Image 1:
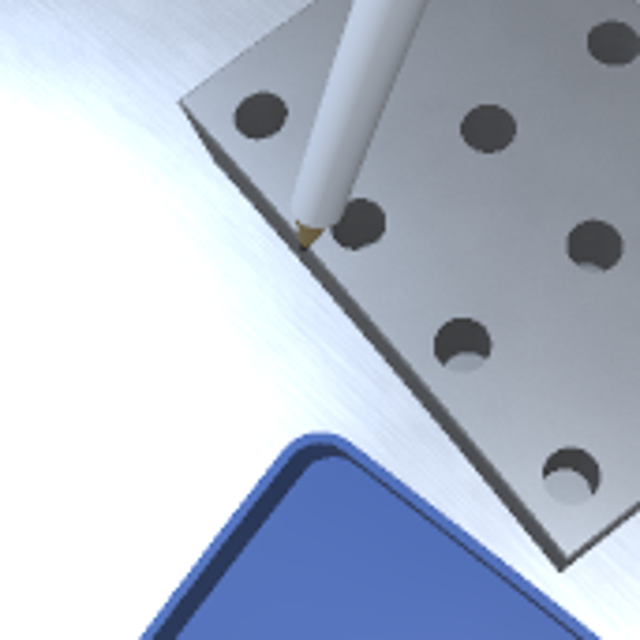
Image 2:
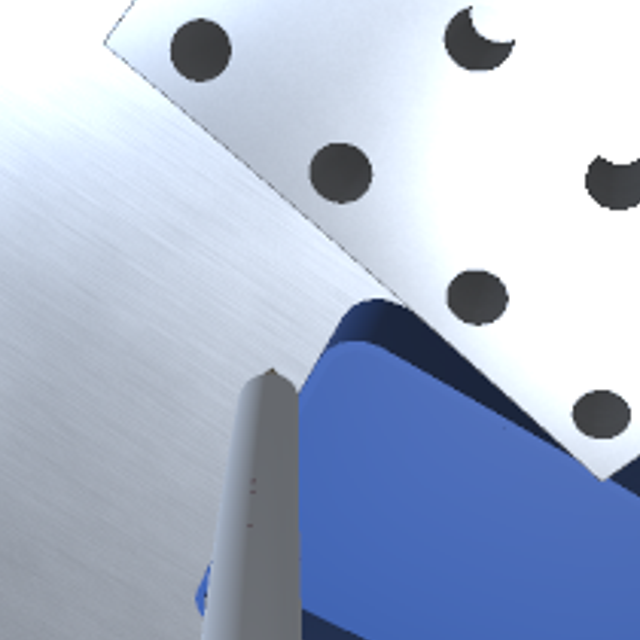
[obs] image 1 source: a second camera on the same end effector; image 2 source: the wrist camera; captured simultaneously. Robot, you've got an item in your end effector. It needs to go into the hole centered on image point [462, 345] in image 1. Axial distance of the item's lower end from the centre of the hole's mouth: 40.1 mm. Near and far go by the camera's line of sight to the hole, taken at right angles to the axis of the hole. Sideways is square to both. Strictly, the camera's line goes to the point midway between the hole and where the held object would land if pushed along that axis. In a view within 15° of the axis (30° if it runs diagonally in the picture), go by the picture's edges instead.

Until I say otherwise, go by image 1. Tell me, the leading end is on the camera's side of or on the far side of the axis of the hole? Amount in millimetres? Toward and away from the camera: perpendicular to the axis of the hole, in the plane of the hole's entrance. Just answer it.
17 mm to the far side
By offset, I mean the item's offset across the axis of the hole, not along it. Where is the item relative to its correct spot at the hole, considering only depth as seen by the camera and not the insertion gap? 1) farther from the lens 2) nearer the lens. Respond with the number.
1
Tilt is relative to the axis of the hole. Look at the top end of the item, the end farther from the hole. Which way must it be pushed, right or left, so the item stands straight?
Left
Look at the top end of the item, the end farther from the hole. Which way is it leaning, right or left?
Right
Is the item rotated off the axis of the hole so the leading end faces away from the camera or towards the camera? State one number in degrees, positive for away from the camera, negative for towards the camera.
-4
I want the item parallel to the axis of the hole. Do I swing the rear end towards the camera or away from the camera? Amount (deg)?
4° towards
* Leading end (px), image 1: [302, 250]
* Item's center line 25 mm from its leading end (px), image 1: [326, 180]
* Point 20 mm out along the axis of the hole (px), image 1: [458, 319]
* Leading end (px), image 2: [272, 370]
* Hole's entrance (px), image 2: [477, 297]
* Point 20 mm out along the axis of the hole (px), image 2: [461, 344]
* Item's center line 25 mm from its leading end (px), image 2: [266, 422]
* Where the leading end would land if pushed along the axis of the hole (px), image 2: [333, 270]
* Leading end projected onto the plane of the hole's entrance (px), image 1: [333, 310]
